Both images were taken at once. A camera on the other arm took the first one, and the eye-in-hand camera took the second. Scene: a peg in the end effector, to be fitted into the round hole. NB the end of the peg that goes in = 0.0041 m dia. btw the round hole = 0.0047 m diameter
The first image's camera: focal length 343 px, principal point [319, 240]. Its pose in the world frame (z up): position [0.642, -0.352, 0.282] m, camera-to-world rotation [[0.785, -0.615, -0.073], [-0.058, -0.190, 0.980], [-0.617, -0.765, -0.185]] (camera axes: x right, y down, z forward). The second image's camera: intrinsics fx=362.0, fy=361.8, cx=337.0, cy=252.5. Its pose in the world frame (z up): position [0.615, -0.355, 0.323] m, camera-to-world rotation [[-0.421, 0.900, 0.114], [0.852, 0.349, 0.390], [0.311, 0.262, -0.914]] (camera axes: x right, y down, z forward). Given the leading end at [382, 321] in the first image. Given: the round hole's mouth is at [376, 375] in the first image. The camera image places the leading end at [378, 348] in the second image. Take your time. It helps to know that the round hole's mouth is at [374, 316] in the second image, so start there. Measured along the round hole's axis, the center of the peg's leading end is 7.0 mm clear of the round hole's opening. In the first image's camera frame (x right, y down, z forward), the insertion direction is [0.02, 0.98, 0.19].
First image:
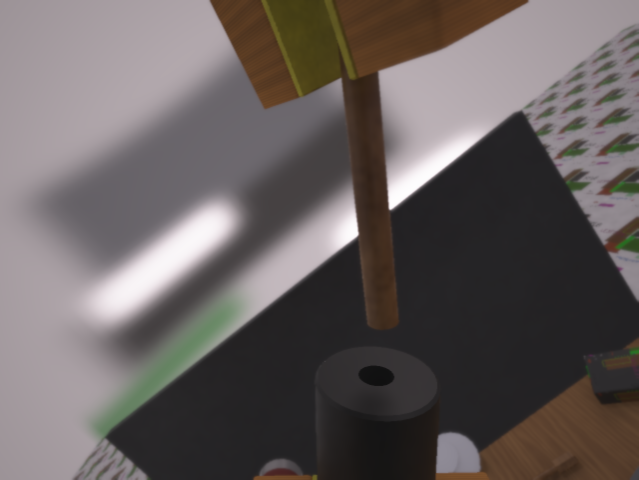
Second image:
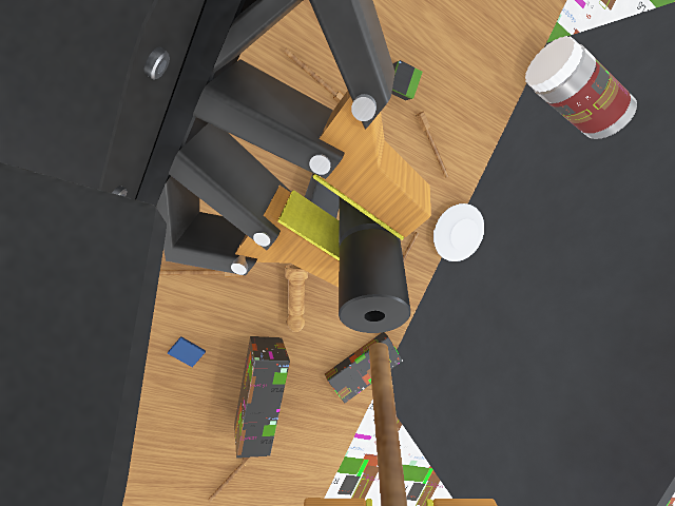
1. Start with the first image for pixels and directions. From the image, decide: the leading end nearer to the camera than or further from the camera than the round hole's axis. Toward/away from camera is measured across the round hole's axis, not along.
further

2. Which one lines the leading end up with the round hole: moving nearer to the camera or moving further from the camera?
nearer

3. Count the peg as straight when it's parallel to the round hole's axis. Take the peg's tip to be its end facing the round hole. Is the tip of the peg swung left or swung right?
It's swung right.

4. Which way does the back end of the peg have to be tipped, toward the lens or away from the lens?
Away from the lens

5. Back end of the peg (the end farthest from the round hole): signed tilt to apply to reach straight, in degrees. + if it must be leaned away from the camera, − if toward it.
5°
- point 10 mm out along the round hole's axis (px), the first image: [377, 304]
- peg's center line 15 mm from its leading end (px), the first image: [372, 211]
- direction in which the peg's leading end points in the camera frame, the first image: [0.13, 0.96, 0.26]
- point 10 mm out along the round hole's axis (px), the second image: [377, 358]
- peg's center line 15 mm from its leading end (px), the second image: [385, 417]
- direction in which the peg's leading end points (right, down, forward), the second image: [0.00, -0.66, 0.76]
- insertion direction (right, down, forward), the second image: [0.01, -0.75, 0.66]
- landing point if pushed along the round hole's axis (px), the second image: [376, 320]
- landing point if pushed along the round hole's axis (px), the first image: [381, 369]

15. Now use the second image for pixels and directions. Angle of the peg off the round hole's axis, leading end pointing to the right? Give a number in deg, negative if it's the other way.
-1

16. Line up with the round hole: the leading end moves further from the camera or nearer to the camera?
nearer

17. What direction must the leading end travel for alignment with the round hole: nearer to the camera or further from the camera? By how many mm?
1.7 mm nearer
